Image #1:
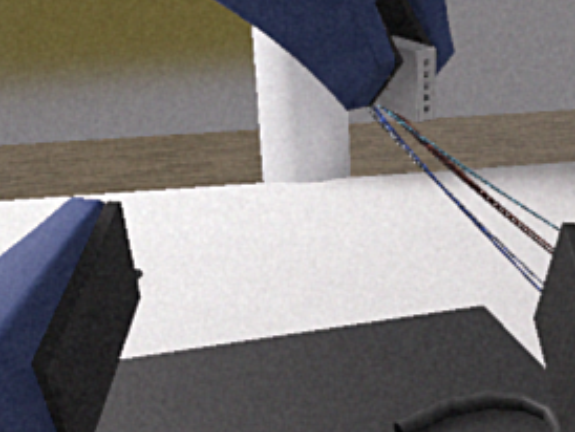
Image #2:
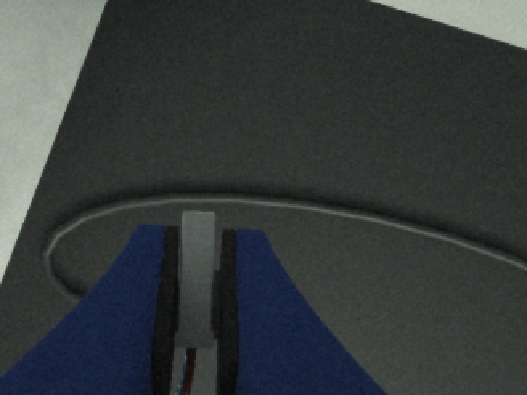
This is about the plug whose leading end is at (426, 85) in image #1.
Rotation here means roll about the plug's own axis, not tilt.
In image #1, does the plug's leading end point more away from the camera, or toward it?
Toward

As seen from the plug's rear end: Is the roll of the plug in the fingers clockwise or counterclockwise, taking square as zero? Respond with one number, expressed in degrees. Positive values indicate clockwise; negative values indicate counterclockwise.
3
